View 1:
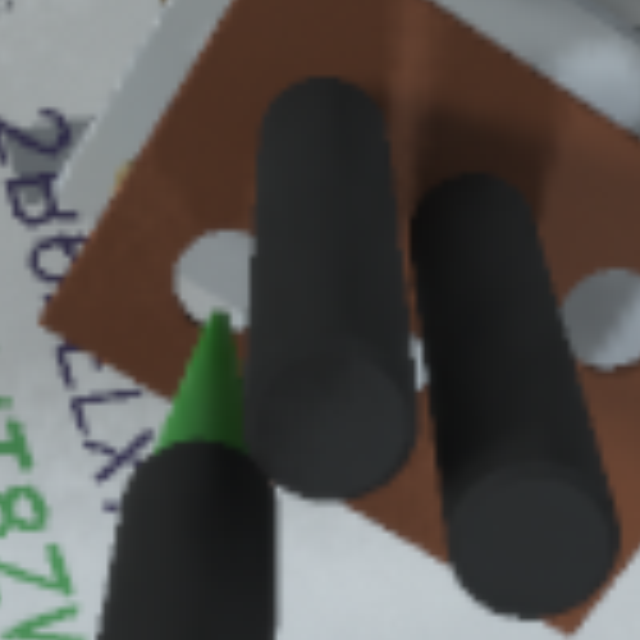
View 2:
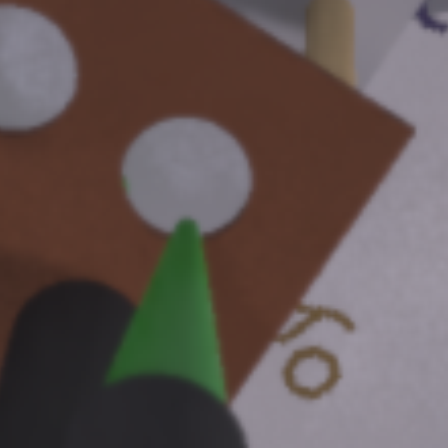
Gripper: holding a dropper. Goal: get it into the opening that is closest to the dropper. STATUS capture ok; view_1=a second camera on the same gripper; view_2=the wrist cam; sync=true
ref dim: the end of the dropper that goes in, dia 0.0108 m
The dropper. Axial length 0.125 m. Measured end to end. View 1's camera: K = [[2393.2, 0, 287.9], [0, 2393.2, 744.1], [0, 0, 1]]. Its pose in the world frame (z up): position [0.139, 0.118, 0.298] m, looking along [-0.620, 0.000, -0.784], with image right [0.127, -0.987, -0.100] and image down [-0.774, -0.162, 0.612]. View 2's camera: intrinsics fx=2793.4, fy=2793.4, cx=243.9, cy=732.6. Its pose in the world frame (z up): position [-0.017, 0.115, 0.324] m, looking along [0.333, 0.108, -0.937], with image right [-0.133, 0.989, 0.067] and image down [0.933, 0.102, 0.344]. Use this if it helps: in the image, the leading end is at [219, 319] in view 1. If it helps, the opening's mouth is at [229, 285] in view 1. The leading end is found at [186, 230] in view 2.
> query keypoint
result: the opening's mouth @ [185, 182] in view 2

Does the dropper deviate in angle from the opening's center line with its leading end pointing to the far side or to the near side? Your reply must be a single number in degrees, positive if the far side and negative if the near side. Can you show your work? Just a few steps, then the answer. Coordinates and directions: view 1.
Leading end at [219, 319]
50 mm back along its center line: [199, 521]
If it were straight, that would be at [201, 524]
The difference has a component of 3.6 px to the near side
At about 11.26 px/mm, that's 3.6 / 11.26 = 0.3 mm
Its back end leans asin(0.3 / 50) = 0° that way
Final answer: 0

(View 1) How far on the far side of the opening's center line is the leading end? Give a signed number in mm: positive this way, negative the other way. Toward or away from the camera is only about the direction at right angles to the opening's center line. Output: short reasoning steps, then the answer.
View 1: leading end at [219, 319], opening at [229, 285]
View 2: leading end at [186, 230], opening at [185, 182]
Let g be the gap along the axis, d the offset away from view 1's camera, and s the offset to the right in view 1
s ≈ -0.7 mm
In view 1 it looks 3.4 mm out along the axis: 0.32 g + 0.95 d = 3.4
In view 2 it looks 4.0 mm out along the axis: 0.31 g - 0.95 d + 0.06 s = 4.0
Solving: g = 11.8 mm, d = -0.4 mm
Final answer: -0.4

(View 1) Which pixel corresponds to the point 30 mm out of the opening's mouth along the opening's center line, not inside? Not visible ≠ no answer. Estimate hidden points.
[220, 388]

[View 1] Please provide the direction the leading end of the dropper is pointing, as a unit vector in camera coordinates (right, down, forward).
[0.01, -0.48, 0.88]

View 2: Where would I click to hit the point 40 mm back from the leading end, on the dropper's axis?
[162, 412]

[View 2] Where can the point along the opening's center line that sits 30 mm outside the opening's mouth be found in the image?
[168, 298]

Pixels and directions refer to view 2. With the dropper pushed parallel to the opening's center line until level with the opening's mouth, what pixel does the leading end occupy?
[193, 186]

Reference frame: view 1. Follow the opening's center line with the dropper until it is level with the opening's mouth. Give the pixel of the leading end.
[223, 281]
